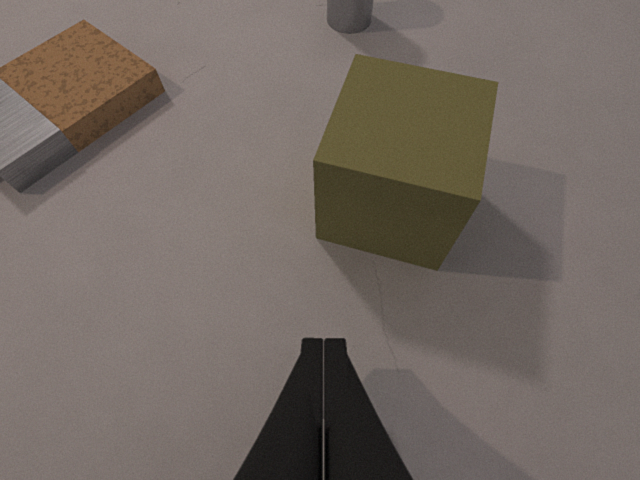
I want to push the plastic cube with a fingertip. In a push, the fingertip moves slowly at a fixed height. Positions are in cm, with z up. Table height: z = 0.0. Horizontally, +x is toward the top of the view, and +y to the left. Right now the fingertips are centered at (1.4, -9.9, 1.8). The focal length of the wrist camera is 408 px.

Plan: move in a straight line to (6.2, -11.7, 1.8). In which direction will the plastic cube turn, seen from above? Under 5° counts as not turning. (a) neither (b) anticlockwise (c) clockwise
a

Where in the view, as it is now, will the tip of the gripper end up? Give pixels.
(382, 210)

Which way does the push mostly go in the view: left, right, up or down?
up

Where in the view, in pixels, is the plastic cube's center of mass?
(398, 167)
